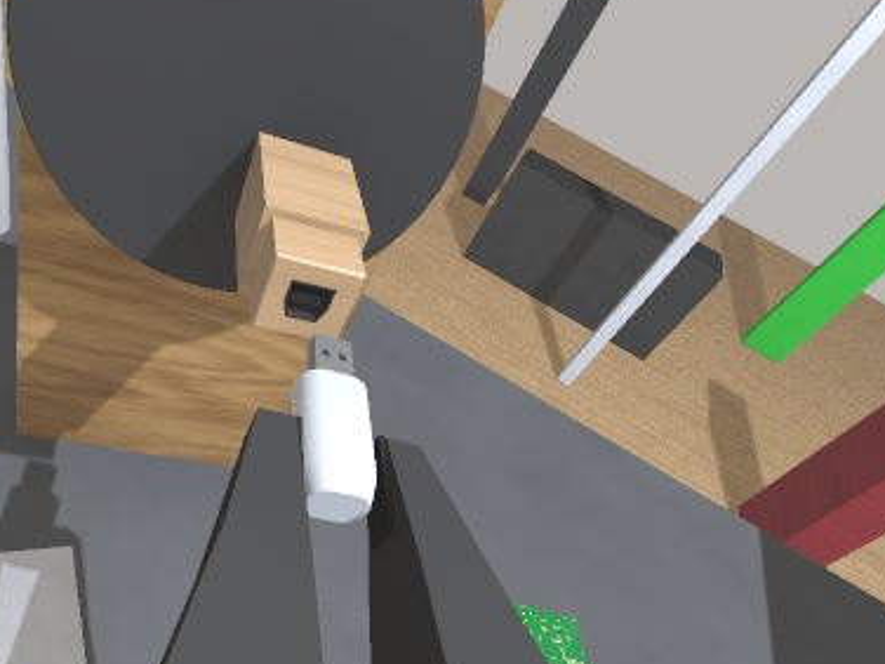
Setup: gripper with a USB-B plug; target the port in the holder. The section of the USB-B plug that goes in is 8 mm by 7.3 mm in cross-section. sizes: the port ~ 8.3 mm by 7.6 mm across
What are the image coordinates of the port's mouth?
[307, 302]
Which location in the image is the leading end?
[325, 349]
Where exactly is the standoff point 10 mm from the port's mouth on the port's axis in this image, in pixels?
[311, 335]
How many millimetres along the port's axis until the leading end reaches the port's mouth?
2.6 mm
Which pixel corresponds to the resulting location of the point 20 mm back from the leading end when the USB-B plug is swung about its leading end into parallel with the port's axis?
[337, 420]
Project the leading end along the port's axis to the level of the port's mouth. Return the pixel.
[324, 341]
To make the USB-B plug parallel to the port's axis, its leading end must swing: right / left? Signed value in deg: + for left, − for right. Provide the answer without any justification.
3
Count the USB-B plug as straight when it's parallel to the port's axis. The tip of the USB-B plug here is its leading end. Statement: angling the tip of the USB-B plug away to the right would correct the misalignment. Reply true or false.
false
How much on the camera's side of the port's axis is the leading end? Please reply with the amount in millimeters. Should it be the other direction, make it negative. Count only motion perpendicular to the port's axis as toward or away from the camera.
-10.6
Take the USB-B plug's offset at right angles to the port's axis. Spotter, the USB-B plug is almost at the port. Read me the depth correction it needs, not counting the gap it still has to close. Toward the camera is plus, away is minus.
+10.6 mm
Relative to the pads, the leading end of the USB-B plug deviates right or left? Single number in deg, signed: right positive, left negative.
0
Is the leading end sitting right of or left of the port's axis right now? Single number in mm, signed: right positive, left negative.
2.3
